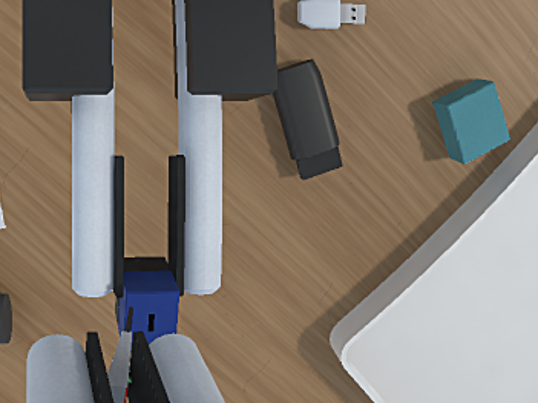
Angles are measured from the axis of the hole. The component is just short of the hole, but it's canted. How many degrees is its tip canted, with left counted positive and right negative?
-10°
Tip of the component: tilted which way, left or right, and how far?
10° to the right
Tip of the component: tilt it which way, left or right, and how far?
10° to the left
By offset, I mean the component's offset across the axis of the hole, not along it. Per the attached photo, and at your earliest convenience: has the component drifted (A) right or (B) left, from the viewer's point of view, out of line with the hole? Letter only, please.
B
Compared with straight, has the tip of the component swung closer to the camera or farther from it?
farther
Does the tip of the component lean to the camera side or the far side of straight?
It leans to the far side, by 4°.
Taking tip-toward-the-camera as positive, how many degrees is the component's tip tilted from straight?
-4 degrees
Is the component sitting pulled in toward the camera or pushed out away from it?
Pulled in toward the camera, 9 mm.
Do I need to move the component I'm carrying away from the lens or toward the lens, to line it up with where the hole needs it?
I need to move it away from the lens.
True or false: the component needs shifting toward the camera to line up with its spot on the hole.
False
